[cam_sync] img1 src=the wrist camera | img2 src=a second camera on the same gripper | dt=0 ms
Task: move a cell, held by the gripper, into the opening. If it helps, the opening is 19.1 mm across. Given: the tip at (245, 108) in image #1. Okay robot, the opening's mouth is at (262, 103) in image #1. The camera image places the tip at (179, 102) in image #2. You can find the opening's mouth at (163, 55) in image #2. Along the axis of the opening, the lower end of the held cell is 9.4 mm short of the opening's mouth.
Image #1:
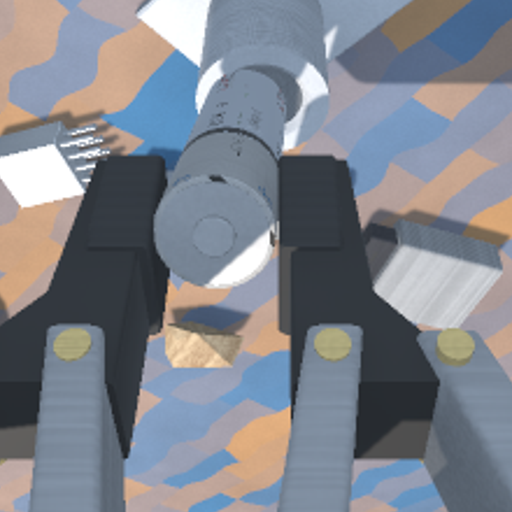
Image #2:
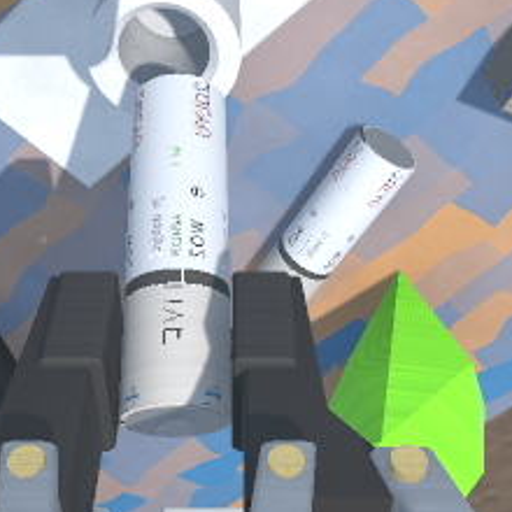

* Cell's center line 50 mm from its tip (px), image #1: (224, 194)
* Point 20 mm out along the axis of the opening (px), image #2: (155, 104)
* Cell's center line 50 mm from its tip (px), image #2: (177, 335)
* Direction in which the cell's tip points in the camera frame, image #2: [-0.03, -0.86, 0.50]
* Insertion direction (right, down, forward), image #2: [0.00, -0.61, 0.79]
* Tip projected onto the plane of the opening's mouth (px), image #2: (181, 80)
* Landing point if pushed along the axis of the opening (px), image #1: (246, 84)

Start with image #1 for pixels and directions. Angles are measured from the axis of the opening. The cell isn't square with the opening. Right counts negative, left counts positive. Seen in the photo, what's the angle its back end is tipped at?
3°

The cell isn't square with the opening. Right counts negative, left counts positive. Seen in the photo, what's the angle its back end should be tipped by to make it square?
-3°

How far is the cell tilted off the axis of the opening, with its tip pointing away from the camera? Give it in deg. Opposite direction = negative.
22

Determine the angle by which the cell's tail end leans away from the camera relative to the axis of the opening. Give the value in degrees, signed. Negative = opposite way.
-22

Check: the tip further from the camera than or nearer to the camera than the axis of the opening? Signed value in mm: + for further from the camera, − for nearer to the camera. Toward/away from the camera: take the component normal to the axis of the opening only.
-5

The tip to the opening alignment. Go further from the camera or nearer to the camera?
Further

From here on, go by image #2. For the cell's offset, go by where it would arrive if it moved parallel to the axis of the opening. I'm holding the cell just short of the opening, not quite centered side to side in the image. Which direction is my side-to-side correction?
Leftward.

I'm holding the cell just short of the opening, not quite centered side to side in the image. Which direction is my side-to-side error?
Rightward.
